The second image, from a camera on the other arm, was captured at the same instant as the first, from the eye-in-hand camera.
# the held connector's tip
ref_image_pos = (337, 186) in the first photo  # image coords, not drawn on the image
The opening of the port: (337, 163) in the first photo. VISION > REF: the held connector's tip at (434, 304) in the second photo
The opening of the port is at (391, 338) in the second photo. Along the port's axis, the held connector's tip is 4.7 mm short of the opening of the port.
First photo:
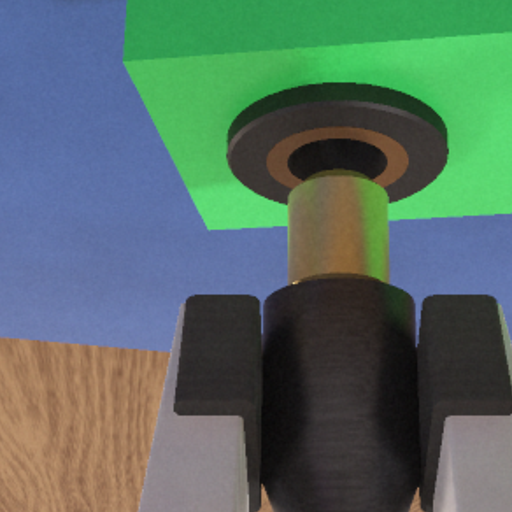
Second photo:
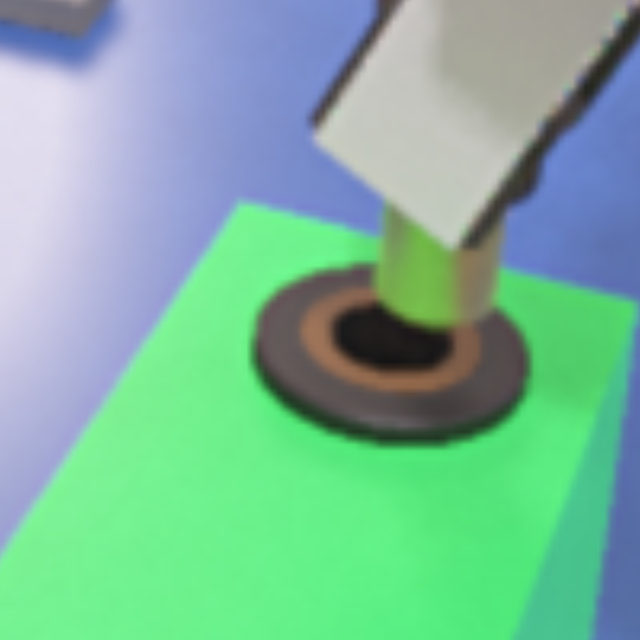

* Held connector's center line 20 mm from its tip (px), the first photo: (339, 362)
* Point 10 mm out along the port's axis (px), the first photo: (338, 244)
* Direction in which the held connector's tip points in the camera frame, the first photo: [0.00, -0.94, 0.33]
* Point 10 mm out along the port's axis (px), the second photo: (402, 240)
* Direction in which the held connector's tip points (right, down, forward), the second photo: [-0.07, 0.94, 0.33]
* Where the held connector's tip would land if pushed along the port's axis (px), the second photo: (428, 350)
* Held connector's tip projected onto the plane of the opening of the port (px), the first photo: (337, 147)

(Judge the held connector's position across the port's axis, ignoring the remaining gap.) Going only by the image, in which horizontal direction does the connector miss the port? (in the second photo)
Rightward

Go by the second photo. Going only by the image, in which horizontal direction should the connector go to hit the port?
Leftward

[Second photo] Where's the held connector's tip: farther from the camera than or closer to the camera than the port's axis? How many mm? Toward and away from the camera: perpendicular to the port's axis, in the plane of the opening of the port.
1.1 mm closer

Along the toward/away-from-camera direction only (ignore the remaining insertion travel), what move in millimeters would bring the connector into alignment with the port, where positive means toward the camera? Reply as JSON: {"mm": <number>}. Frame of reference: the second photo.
{"mm": -1.1}

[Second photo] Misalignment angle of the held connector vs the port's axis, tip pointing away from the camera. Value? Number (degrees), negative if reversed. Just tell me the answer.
0

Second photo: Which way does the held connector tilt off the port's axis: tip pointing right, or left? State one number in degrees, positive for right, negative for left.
0
